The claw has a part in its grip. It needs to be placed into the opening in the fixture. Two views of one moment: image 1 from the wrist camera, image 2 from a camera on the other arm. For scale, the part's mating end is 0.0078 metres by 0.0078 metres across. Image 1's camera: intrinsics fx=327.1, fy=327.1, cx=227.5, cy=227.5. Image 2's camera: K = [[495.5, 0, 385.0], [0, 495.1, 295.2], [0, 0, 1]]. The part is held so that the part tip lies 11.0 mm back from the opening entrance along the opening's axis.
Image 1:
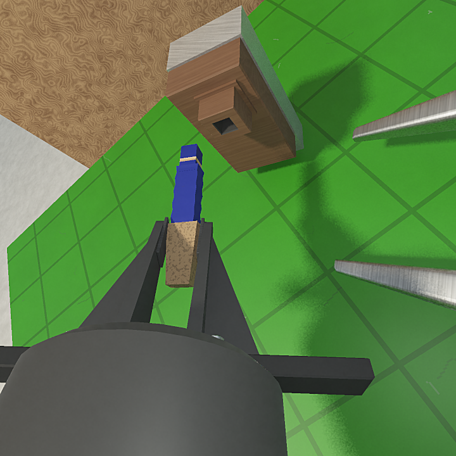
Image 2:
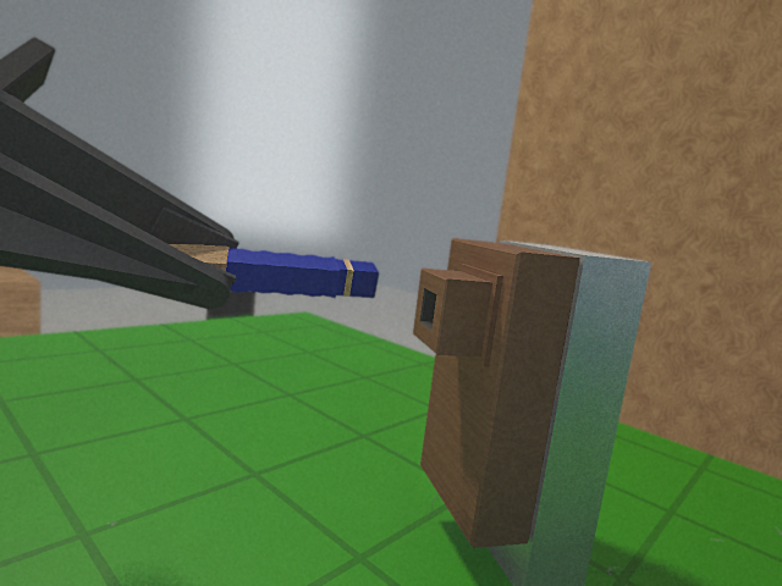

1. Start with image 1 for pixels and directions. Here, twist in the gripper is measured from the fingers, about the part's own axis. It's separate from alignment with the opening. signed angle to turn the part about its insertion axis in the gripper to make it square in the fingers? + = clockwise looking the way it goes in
+15°
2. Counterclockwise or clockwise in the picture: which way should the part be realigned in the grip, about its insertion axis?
clockwise
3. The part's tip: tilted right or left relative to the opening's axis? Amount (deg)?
0 deg
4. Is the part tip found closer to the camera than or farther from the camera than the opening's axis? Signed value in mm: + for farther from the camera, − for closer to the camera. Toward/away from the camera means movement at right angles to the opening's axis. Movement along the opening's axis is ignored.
5.2
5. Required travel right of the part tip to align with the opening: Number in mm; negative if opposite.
14.9
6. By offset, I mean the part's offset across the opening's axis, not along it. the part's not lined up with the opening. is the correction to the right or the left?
to the right
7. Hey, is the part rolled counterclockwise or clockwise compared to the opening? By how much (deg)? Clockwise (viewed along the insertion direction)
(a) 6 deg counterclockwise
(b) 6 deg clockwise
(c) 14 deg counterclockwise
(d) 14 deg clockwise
d
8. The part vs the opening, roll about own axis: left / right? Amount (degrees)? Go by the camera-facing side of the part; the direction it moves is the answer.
right, 14 deg
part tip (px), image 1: (192, 149)
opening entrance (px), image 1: (225, 126)
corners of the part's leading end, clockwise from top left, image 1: (181, 145), (197, 143), (202, 153), (187, 155)
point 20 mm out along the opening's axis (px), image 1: (223, 161)
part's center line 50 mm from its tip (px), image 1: (183, 249)
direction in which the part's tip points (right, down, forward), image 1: [0.03, -0.92, 0.39]
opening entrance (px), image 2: (427, 308)
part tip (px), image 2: (374, 280)
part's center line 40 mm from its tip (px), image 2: (224, 268)
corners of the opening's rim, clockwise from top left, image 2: (424, 289), (435, 295), (431, 329), (420, 320)
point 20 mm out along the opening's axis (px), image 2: (352, 304)
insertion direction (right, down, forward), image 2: [0.96, 0.07, 0.28]
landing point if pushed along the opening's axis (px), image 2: (411, 282)
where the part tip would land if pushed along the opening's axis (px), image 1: (193, 130)
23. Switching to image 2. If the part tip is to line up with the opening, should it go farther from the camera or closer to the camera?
closer
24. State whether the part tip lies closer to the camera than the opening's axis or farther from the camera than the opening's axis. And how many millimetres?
farther, 14.3 mm
